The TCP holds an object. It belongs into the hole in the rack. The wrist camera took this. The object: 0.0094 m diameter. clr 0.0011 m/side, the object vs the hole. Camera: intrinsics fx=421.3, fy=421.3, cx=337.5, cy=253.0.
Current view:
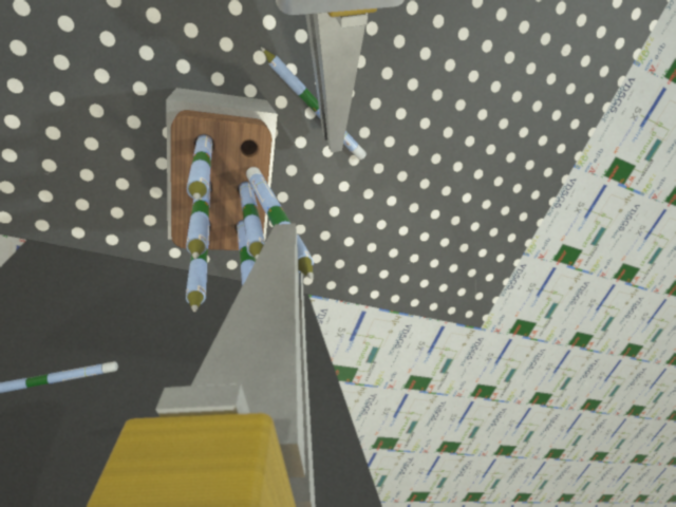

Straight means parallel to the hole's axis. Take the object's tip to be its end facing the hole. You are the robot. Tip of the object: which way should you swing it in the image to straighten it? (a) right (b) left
a

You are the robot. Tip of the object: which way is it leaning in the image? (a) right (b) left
b

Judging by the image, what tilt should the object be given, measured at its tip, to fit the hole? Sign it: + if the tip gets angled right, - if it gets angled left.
7°

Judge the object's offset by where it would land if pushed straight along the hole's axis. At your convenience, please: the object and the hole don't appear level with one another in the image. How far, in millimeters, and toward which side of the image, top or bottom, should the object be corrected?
Toward the top, 15.8 mm

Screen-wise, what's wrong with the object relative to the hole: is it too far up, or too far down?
It's too far down on the screen.

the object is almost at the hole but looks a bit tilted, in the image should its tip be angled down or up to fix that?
its tip should be angled down.

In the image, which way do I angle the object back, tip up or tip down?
Tip down

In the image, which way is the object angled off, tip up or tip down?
Tip up
